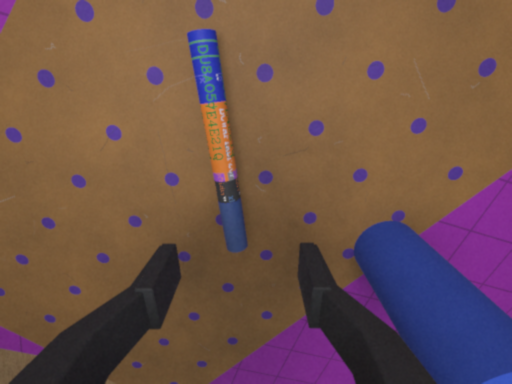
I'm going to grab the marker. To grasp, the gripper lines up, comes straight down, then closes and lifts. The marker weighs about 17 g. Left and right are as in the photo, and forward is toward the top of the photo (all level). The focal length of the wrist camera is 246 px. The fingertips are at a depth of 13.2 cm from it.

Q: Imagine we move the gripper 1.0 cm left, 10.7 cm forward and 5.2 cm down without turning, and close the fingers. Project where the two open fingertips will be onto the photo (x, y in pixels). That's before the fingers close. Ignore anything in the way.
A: (166, 47) and (279, 45)

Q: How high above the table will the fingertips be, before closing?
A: 0.6 cm

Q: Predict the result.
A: It's held firmly, and lifts cleanly.

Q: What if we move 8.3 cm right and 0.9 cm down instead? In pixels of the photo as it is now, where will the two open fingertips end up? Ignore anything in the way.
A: (329, 250) and (441, 249)

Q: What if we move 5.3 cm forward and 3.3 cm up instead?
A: (131, 193) and (324, 192)

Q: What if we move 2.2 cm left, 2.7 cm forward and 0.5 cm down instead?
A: (132, 210) and (257, 210)

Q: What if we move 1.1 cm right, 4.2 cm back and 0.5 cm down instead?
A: (207, 311) and (310, 311)
